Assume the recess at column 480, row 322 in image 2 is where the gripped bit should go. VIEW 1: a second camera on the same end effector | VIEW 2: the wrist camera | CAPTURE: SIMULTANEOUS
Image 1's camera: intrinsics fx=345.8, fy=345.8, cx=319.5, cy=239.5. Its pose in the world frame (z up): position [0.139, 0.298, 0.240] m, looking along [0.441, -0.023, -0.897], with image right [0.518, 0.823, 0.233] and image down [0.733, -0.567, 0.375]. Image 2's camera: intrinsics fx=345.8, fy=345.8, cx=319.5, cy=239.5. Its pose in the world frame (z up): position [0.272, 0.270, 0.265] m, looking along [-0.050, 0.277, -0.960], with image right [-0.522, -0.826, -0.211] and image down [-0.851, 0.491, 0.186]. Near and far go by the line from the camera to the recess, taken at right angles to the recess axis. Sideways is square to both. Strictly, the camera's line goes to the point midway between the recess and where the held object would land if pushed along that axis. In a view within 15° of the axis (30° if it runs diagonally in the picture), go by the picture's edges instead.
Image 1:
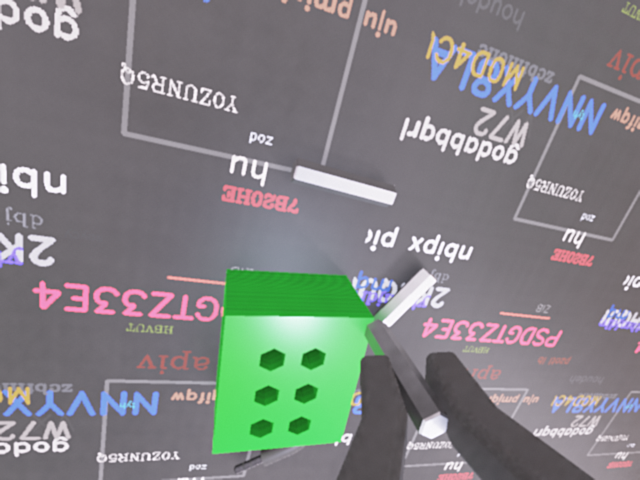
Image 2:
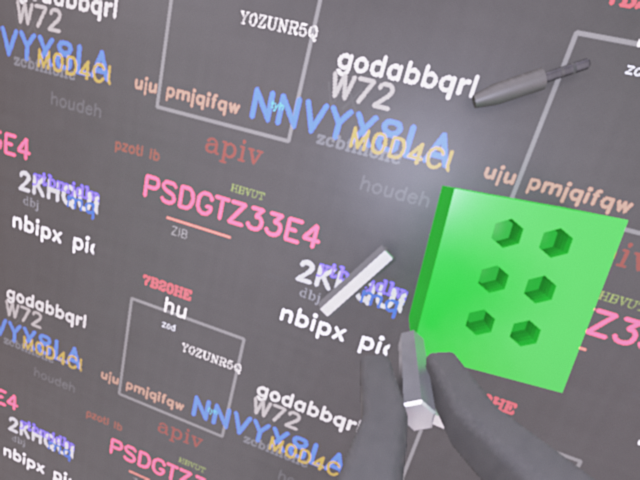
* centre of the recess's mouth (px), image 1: [313, 359]
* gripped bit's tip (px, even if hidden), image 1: [375, 328]
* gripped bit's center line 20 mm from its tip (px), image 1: [401, 371]
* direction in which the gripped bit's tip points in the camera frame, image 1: [-0.23, -0.38, 0.90]
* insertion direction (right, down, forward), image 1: [-0.23, -0.38, 0.90]
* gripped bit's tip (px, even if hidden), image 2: [410, 340]
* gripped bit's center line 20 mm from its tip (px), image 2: [413, 373]
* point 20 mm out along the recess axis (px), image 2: [497, 353]
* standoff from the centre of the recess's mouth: 0 mm
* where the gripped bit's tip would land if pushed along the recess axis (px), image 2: [410, 340]
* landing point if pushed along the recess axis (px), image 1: [374, 328]
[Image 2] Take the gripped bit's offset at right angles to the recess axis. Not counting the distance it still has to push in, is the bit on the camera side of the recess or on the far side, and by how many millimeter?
On the far side, 1 mm.
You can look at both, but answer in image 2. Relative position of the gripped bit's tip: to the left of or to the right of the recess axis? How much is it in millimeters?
23 mm left
